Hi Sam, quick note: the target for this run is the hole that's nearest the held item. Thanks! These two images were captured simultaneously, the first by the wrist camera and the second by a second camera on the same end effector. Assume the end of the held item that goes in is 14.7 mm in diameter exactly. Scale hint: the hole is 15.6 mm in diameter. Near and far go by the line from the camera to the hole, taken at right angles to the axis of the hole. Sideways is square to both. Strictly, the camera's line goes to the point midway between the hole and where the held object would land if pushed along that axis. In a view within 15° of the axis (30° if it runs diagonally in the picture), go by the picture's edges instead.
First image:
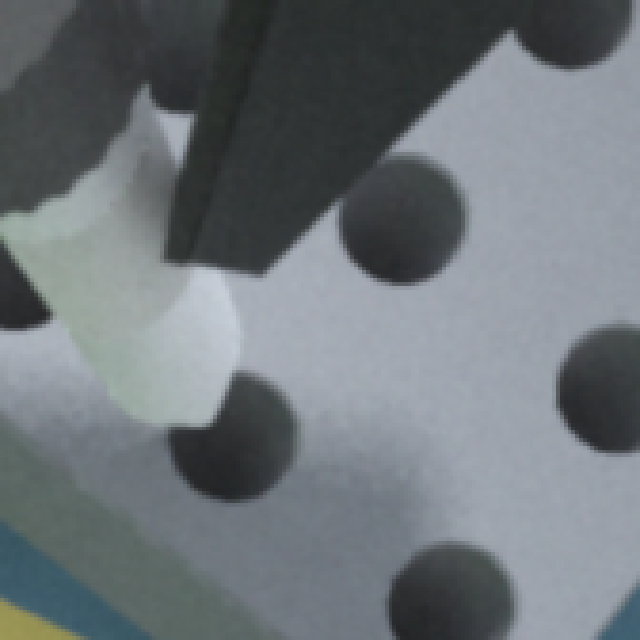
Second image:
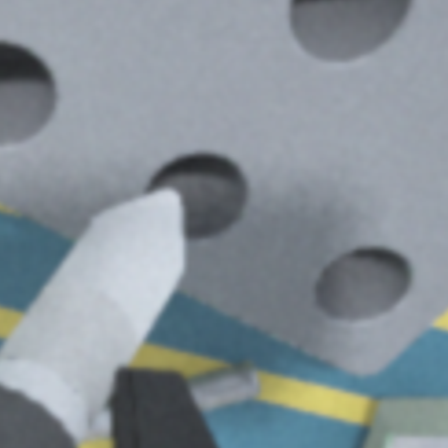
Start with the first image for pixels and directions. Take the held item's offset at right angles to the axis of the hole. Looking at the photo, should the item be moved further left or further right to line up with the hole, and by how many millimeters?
Further right, 4.7 mm

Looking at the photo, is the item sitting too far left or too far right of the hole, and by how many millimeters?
Too far left, 4.7 mm

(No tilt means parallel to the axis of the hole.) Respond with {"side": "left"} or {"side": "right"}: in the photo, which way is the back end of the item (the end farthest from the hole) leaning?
{"side": "left"}

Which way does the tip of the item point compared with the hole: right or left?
Right

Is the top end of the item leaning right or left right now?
Left
